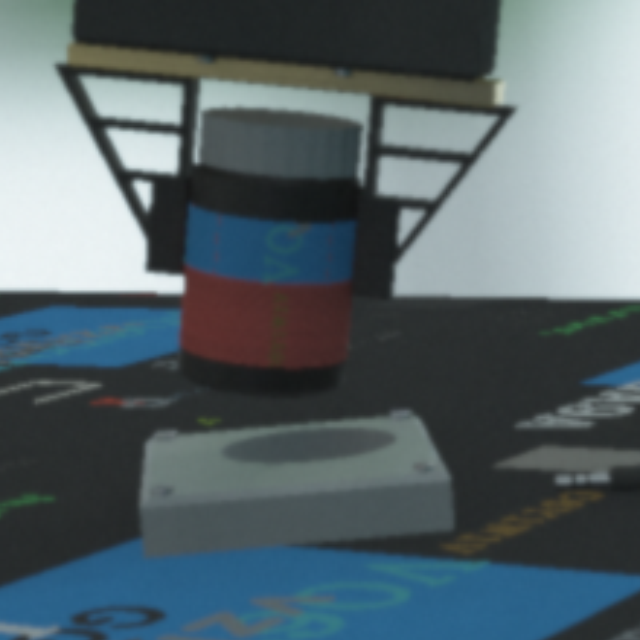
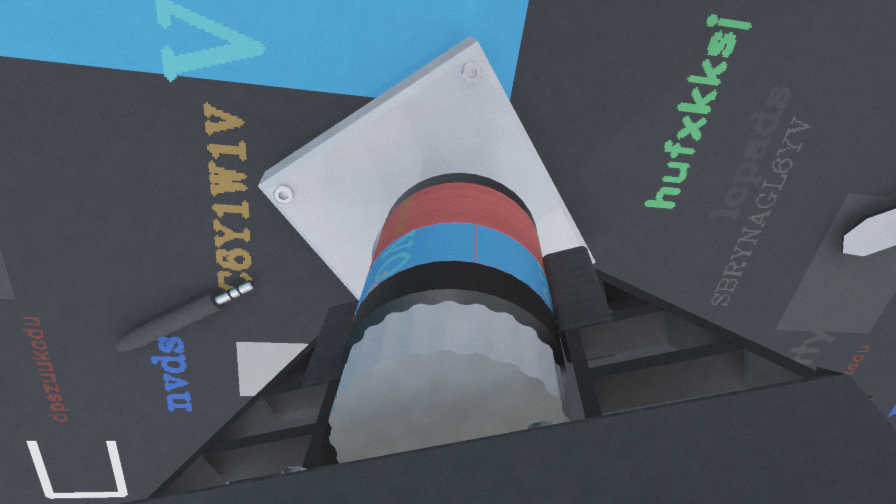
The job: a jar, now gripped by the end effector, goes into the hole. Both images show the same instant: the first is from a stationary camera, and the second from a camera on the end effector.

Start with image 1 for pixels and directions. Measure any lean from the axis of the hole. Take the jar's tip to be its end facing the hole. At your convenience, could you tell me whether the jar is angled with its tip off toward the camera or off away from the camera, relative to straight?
Away
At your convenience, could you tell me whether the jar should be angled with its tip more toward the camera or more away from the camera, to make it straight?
Toward
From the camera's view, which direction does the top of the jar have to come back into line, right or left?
Left
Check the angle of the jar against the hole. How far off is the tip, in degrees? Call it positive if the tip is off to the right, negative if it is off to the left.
-9°
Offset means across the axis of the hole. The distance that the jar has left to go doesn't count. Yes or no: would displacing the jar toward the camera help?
No
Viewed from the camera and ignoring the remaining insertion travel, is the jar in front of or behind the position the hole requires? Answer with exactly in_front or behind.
in_front
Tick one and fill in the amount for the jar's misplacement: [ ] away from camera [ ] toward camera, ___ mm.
Toward camera, 13.6 mm
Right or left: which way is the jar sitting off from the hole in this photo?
left
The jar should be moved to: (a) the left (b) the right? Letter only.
b
